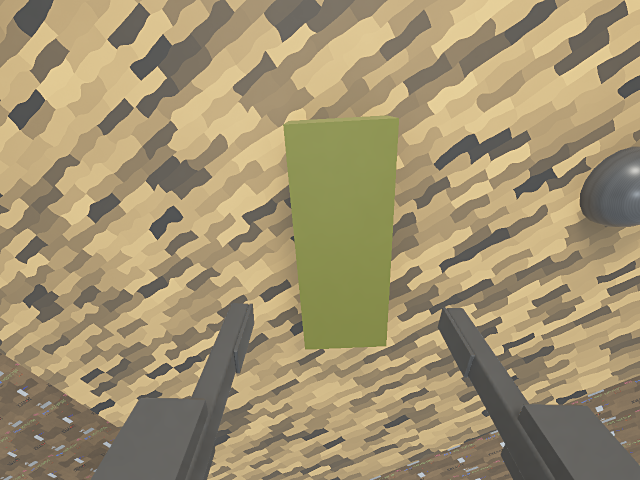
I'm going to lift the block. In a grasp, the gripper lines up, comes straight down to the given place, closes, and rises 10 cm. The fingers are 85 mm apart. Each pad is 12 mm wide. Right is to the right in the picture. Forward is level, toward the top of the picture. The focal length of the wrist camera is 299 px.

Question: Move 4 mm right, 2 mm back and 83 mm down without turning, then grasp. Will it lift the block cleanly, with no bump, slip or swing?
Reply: Yes.

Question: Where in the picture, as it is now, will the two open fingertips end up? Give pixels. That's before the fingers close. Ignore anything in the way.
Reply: (282, 239) and (401, 242)

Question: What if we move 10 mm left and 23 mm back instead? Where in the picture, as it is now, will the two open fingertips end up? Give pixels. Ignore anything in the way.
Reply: (236, 351) and (410, 355)

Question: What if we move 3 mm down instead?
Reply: (255, 309) and (437, 313)

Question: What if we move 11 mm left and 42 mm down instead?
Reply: (248, 266) and (394, 270)

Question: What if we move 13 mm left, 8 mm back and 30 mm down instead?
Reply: (242, 289) and (394, 292)
